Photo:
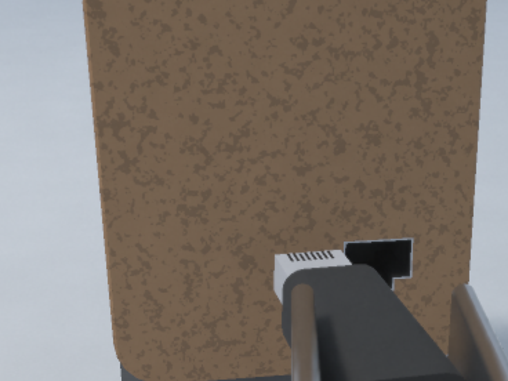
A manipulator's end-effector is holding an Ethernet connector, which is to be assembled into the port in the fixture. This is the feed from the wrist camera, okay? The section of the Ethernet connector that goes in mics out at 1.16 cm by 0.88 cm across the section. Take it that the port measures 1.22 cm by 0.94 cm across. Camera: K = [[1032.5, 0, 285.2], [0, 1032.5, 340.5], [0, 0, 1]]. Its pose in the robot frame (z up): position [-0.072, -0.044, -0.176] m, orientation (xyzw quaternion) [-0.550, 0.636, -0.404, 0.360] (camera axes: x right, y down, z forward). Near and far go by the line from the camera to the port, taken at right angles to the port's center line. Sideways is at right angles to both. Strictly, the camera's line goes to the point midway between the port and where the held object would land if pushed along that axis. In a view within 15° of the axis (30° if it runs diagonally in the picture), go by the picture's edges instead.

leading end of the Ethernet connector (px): (306, 269)
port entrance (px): (378, 260)
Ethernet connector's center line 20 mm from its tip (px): (338, 316)
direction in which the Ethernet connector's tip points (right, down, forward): [-0.23, -0.43, 0.88]
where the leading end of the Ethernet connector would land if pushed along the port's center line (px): (299, 252)
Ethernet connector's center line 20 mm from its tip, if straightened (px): (326, 314)
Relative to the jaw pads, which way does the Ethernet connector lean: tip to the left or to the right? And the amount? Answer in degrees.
left, 13.1°
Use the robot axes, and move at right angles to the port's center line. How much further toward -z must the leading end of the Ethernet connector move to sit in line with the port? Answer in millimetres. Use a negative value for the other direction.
2.3
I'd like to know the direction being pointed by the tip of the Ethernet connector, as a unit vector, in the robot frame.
[1.00, 0.09, 0.03]
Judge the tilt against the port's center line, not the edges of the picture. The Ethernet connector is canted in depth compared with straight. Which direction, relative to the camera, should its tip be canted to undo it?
Away from the camera
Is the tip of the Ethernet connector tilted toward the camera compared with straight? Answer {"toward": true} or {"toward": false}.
{"toward": true}
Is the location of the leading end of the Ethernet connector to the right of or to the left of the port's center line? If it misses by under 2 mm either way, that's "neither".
left
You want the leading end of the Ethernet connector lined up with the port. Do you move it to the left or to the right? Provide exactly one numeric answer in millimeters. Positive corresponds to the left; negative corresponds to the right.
-11.8
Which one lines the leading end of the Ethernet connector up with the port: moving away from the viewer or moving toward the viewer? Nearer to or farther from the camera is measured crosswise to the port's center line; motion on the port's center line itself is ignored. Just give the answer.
away
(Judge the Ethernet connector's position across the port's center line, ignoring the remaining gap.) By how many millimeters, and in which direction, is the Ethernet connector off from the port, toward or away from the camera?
8.7 mm toward the camera
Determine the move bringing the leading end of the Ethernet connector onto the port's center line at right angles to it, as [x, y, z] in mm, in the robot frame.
[0.0, -14.5, -2.3]
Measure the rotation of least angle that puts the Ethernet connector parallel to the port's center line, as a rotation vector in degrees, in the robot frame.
[0, 2, -5]
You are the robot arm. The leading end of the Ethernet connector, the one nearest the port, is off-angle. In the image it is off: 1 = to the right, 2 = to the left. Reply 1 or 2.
2
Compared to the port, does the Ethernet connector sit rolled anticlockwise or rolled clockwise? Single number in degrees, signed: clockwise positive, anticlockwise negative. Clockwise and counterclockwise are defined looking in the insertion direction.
0.9
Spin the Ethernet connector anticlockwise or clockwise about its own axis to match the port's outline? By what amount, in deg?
anticlockwise, 0.9°
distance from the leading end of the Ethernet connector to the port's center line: 14.6 mm
